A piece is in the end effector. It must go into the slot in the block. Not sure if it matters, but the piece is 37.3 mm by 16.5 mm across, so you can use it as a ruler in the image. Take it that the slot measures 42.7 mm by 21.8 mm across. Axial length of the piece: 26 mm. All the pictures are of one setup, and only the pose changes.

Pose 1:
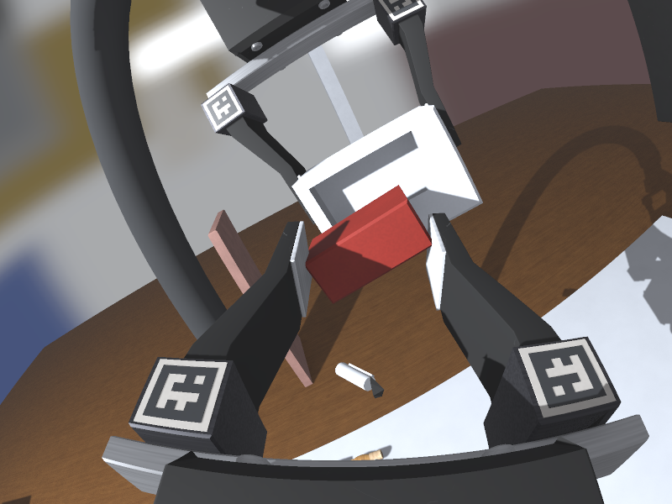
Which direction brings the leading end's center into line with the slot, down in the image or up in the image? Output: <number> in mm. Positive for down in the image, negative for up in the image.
-16.0

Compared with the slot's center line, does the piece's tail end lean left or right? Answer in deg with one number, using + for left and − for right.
-1

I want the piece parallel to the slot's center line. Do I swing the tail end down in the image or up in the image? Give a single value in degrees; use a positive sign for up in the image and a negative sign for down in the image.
-1

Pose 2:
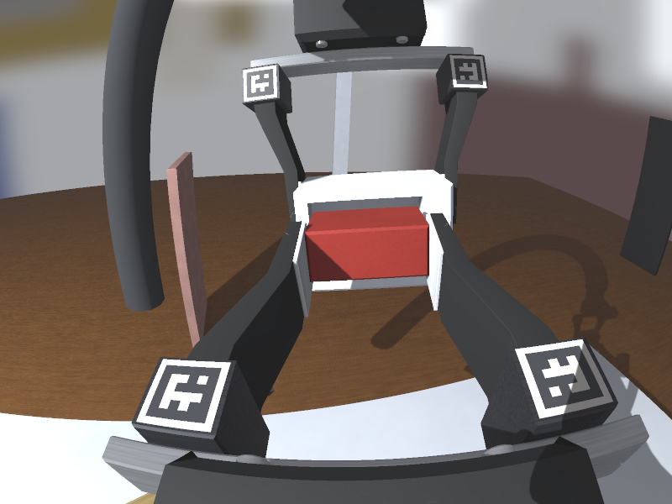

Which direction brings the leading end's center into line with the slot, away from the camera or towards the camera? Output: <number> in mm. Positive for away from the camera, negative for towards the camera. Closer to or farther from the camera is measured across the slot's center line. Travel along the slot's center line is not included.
0.0

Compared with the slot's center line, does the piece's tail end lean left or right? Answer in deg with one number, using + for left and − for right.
0

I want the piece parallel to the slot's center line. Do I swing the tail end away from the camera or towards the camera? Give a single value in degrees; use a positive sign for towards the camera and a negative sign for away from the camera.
0

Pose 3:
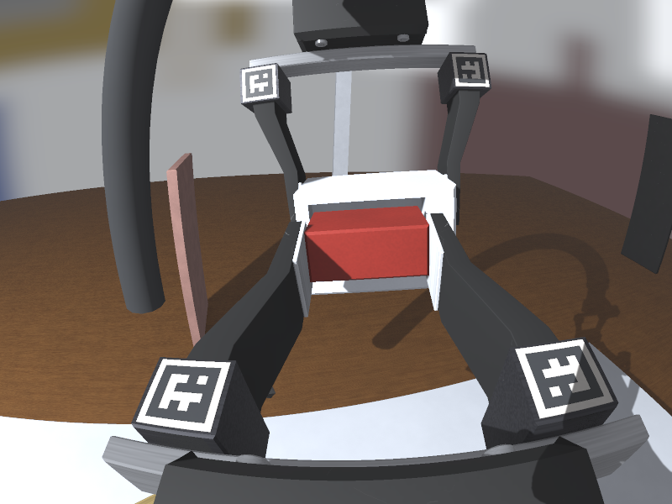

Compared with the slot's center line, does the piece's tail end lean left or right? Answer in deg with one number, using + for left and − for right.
0

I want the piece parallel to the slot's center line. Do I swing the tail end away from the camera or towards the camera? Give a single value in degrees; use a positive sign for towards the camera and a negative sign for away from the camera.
0

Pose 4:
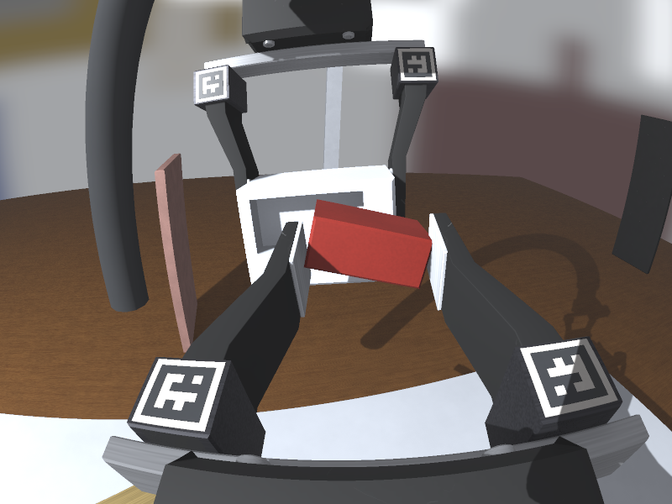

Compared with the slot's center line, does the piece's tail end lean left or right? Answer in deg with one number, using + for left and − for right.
-3

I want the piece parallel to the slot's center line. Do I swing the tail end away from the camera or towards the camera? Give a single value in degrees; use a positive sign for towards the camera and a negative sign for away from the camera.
-1

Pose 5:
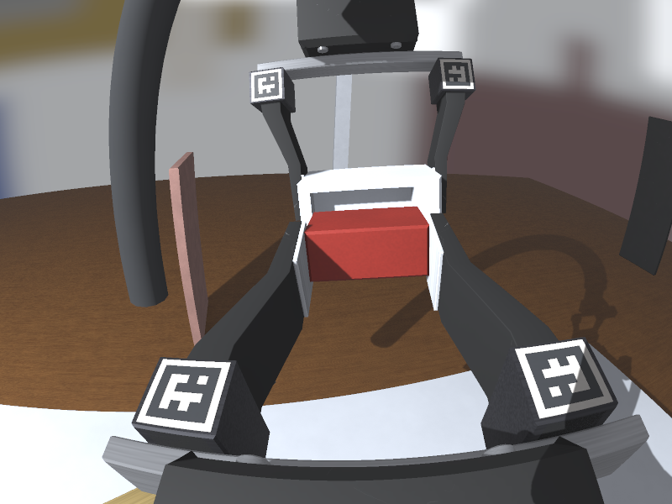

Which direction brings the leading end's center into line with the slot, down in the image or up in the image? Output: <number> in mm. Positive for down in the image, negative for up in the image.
-0.8

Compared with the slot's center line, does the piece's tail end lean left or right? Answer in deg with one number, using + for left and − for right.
0

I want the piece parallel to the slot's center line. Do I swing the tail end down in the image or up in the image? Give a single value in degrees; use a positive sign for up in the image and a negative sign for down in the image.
0

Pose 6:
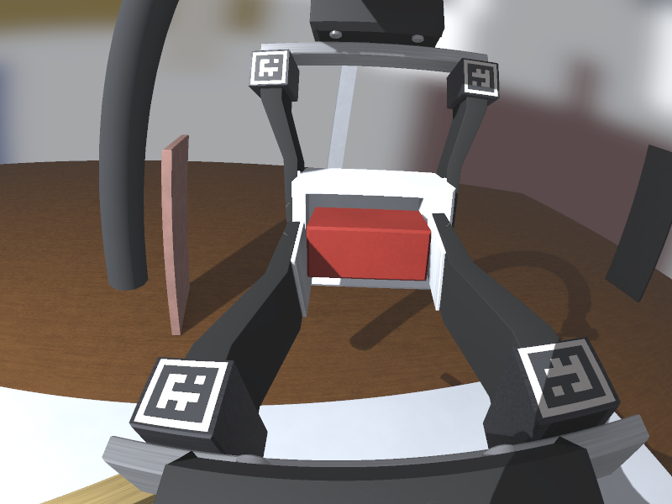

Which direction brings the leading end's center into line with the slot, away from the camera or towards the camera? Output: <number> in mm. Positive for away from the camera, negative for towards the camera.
-2.1

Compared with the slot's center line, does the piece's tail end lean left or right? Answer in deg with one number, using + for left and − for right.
0

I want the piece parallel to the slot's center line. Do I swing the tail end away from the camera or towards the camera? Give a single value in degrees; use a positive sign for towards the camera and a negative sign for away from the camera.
0

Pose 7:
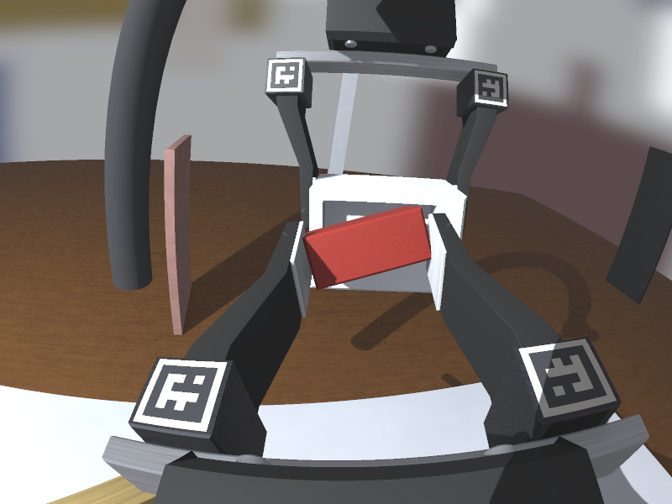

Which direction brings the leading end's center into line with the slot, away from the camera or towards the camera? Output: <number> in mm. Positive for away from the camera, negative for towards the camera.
-1.7

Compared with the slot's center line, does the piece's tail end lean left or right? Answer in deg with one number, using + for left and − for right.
-6

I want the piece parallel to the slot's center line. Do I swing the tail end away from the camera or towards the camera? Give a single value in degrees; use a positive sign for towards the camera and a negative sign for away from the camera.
-12

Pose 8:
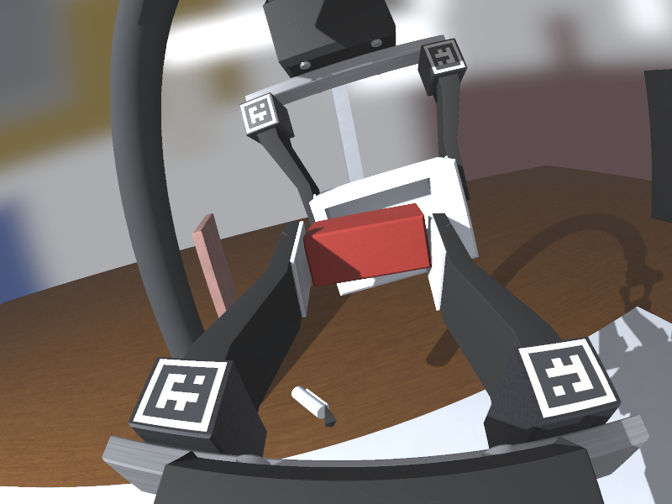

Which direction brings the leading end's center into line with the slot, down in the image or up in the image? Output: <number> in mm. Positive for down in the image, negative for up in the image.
-3.7

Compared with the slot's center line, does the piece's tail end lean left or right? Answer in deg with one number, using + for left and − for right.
1

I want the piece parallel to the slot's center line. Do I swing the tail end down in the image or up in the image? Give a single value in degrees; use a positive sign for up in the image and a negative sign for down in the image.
0
